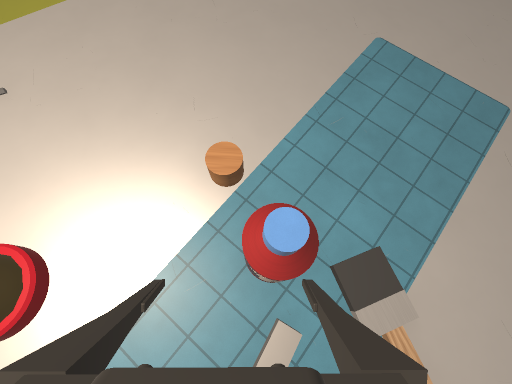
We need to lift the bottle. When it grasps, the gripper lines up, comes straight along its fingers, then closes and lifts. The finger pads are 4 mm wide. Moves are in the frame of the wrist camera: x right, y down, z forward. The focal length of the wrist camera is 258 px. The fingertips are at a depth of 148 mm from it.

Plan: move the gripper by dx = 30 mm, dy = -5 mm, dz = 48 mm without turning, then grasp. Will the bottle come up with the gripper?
Yes
